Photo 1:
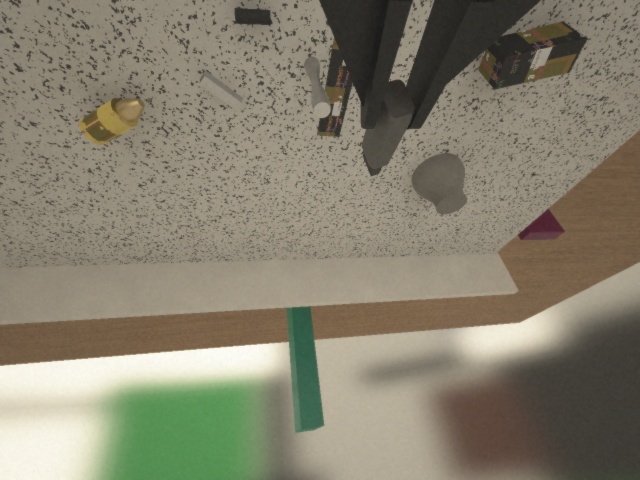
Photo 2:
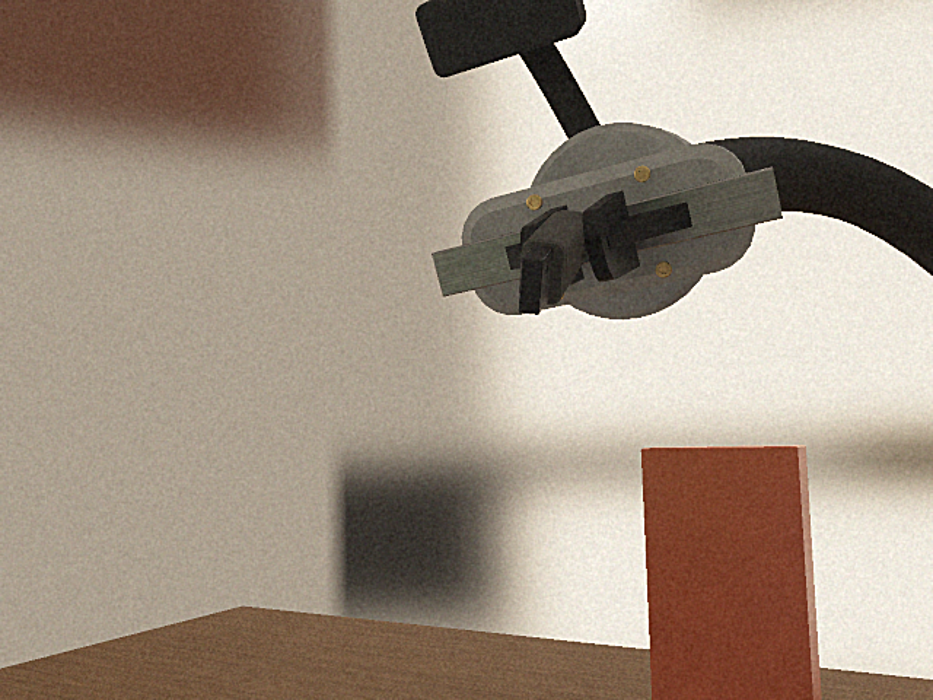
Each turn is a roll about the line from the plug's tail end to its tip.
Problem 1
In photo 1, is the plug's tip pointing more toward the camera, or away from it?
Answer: Away
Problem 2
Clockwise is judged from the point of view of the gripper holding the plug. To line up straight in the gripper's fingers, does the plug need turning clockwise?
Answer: Yes
